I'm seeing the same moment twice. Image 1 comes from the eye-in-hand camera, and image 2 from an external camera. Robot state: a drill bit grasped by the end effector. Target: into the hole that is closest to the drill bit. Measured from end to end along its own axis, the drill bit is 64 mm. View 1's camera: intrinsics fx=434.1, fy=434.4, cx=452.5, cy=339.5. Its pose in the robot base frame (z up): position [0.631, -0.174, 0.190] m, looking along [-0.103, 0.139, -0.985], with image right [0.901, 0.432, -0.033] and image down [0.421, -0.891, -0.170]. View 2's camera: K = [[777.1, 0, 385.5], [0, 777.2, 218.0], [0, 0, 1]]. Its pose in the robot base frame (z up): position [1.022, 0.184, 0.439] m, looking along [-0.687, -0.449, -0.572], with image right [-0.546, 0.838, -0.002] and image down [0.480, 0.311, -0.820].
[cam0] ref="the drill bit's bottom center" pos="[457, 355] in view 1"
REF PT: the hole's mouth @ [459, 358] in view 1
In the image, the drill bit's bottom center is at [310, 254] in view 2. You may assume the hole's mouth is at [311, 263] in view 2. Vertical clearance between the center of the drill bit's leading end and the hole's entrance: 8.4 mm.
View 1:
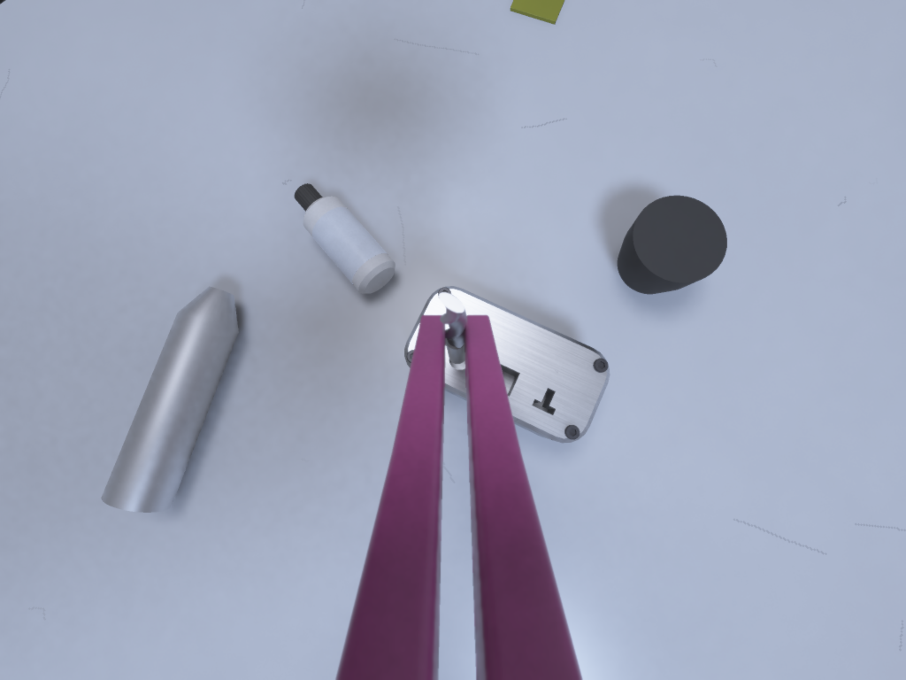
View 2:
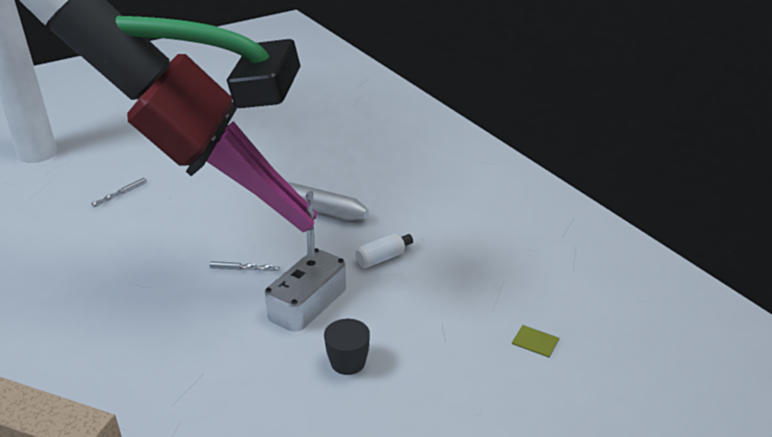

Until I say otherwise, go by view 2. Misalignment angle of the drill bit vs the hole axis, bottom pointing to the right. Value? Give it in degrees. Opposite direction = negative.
-2.3
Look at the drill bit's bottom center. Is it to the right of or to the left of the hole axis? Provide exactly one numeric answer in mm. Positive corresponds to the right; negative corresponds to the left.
0.3
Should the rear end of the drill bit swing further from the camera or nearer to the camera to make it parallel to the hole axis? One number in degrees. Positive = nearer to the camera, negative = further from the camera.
-0.7
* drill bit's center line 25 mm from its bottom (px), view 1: [456, 340]
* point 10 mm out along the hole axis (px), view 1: [459, 355]
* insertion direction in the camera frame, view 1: [0.03, 0.17, 0.98]
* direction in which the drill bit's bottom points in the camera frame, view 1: [0.03, 0.21, 0.98]
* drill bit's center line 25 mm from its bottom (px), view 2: [310, 231]
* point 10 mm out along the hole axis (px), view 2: [310, 253]
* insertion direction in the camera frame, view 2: [0.00, 0.82, 0.57]
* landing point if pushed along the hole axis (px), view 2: [311, 262]
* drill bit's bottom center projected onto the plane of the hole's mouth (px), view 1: [458, 358]
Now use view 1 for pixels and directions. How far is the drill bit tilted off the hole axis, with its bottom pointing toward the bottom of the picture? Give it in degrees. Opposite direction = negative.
2.4
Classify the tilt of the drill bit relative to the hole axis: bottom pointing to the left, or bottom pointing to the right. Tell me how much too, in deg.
0.2° left
